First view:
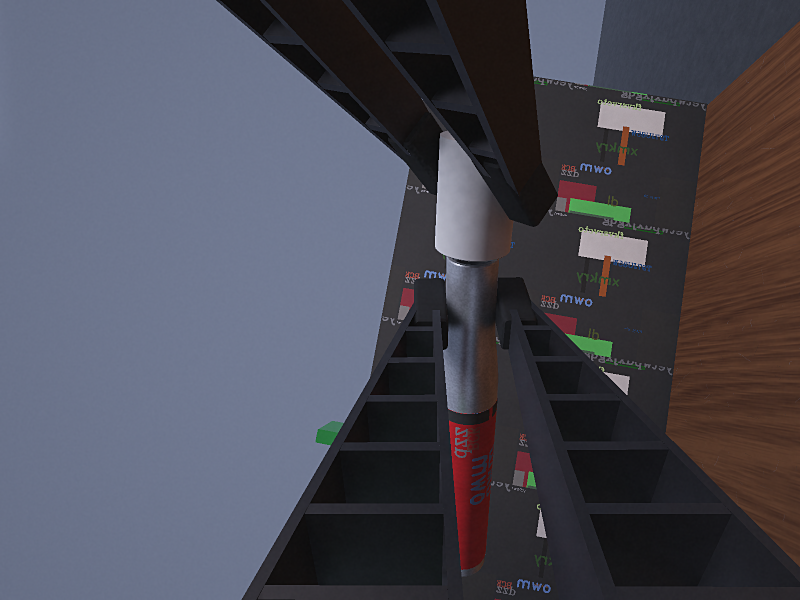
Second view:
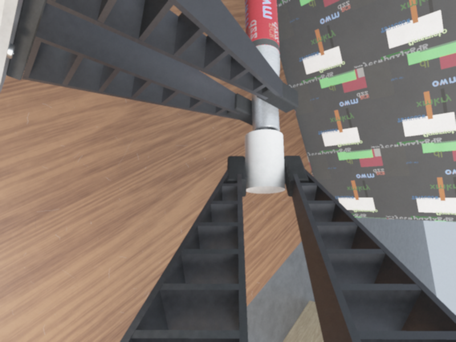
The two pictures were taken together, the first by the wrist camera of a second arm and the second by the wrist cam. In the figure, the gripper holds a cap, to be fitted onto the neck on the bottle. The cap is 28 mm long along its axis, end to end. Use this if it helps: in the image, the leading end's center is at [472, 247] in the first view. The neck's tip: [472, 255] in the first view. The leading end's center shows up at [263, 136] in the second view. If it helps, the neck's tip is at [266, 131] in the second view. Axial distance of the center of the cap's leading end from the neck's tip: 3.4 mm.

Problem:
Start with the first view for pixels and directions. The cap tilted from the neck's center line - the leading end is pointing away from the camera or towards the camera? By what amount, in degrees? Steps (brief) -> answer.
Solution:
If it were straight, the cap would be seen about 67° from end-on
It's seen about 69° from end-on
Its back end leans 69 - 67 = 2° away from the camera, so its leading end points towards the camera
Answer: towards, 2°

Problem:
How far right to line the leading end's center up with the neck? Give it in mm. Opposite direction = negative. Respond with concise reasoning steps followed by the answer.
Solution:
Leading end at [472, 247], neck at [472, 255]
Gap along the axis ≈ 3.4 mm
Pushed straight on, it lands at [471, 259]
Its miss has a component of 1.0 px left
Scale that way ≈ 3.82 px/mm
Offset = 1.0 / 3.82 = 0.3 mm
Answer: 0.3

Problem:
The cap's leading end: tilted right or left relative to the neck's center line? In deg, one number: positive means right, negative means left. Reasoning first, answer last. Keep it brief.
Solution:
Leading end at [472, 247]
10 mm back along its center line: [475, 210]
If it were straight, that would be at [473, 210]
The difference has a component of 1.5 px right
At about 4.04 px/mm, that's 1.5 / 4.04 = 0.4 mm
Its back end leans asin(0.4 / 10) = 2° that way, so its leading end points left
Answer: -2

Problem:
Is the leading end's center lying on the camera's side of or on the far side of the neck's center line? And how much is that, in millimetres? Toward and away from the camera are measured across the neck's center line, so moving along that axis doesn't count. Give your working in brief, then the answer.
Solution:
The first view: leading end at [472, 247], neck at [472, 255]
The second view: leading end at [263, 136], neck at [266, 131]
Let g be the gap along the axis, d the offset away from the first view's camera, and s the offset to the right in the first view
s ≈ -0.3 mm
In the first view it looks 2.1 mm out along the axis: 0.92 g + 0.4 d = 2.1
In the second view it looks -1.3 mm across the axis (right is positive): 0.59 d - 0.8 s = -1.3
Solving: g = 3.4 mm, d = -2.6 mm
Answer: camera's side, 2.6 mm
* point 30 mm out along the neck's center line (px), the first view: [477, 139]
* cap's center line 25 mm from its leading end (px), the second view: [265, 184]
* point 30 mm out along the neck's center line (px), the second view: [268, 187]
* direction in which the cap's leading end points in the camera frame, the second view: [0.00, -0.97, 0.23]
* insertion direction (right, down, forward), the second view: [-0.01, -0.96, 0.28]
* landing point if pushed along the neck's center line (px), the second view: [263, 130]

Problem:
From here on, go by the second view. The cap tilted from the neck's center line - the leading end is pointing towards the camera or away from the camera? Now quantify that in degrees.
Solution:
towards, 3°

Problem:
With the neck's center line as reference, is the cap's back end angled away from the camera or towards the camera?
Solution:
away

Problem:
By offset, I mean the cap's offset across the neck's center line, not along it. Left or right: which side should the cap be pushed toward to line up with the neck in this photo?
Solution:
right
